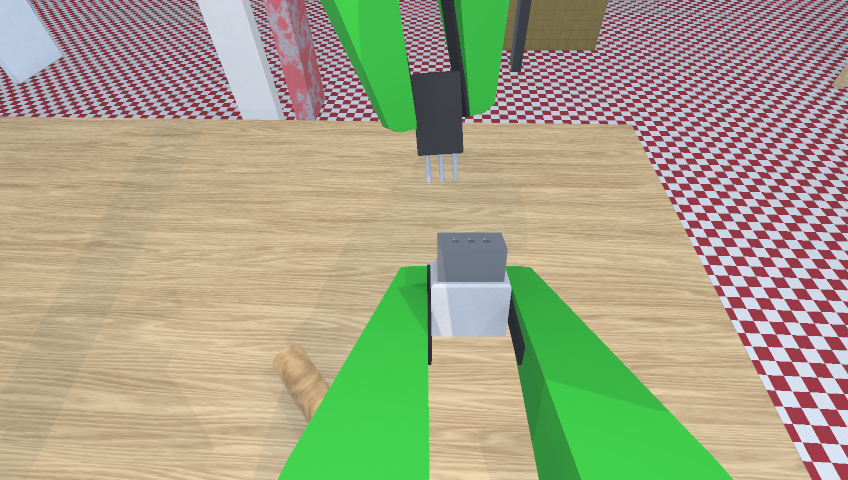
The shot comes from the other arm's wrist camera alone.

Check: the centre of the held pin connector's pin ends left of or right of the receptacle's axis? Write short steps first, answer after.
Tip at x=442, y=181, receptacle at x=471, y=240
Gap along the axis ≈ 7.2 mm
Pushed straight in, it lands at x=441, y=206
Its miss has a component of 30.4 px left
Scale that way ≈ 4.0 px/mm
Offset = 30.4 / 4.0 = 7.6 mm
So: Left

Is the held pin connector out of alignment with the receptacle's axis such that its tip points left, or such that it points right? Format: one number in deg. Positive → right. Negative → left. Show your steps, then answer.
Tip at x=442, y=181
20 mm back along its center line: x=437, y=101
If it were straight, that would be at x=444, y=102
The difference has a component of 6.7 px left
At about 4.12 px/mm, that's 6.7 / 4.12 = 1.6 mm
Its back end leans asin(1.6 / 20) = 5° that way, so its tip points right
So: 5

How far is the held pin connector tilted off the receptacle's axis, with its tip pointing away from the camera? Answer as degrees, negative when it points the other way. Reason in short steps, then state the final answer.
If it were straight, the held pin connector would be seen about 70° from end-on
It's seen about 73° from end-on
Its back end leans 73 - 70 = 3° away from the camera, so its tip points toward the camera
So: -3

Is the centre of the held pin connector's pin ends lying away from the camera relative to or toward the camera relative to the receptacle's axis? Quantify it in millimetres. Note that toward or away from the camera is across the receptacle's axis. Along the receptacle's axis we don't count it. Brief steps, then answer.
Tip at x=442, y=181, receptacle at x=471, y=240
Gap along the axis ≈ 7.2 mm
Pushed straight in, it lands at x=441, y=206
Its miss has a component of 33.0 px away from the camera
Scale that way ≈ 1.7 px/mm
Offset = 33.0 / 1.7 = 19.4 mm
So: Away, 19.4 mm

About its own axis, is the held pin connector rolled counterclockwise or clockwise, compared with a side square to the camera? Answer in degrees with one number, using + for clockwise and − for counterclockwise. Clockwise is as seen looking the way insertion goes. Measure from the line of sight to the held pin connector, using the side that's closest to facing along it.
1

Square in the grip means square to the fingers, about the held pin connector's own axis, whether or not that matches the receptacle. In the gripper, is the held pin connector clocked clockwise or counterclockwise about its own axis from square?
Clockwise
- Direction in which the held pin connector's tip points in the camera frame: [0.08, 0.90, 0.42]
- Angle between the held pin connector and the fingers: 7°
